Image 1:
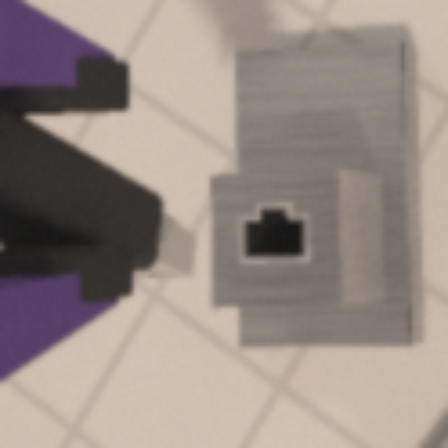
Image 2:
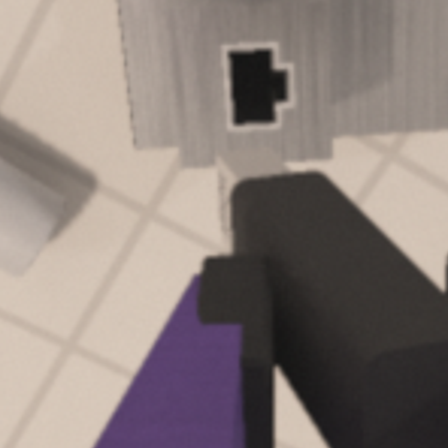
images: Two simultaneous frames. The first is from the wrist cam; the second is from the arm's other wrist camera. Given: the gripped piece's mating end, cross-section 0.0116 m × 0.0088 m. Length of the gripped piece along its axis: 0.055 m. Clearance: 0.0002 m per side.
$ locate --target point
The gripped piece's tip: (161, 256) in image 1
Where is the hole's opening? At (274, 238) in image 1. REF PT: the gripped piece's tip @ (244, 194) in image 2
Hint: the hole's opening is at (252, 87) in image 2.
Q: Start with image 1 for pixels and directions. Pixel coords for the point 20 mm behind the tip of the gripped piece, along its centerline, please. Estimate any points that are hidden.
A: (94, 224)

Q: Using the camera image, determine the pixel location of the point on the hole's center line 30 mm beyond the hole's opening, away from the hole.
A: (204, 237)

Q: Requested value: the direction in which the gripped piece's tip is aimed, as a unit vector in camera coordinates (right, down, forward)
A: [0.27, 0.31, 0.91]

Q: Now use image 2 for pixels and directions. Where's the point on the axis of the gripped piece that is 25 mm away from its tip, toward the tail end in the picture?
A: (308, 275)

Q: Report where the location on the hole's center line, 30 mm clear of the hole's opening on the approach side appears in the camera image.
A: (262, 151)

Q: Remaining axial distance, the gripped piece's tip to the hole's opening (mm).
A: 45.5 mm

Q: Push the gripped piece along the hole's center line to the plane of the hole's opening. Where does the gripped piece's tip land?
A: (233, 88)

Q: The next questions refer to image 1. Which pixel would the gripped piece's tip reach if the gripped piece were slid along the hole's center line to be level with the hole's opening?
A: (274, 255)

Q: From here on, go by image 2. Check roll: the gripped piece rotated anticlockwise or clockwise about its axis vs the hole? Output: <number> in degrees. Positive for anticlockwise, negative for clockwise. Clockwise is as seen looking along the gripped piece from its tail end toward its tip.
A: -1

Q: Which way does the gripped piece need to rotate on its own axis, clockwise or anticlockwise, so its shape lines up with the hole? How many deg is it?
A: 1° anticlockwise

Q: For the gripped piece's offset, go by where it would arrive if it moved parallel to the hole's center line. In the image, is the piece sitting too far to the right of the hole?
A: No

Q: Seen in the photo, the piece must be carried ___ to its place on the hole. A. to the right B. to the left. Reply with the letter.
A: A

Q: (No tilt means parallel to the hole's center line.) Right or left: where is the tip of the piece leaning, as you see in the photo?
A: left

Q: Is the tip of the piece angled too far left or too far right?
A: Too far left

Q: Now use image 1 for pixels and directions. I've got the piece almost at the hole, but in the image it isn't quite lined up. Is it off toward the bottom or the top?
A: bottom

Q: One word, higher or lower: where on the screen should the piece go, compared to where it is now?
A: higher
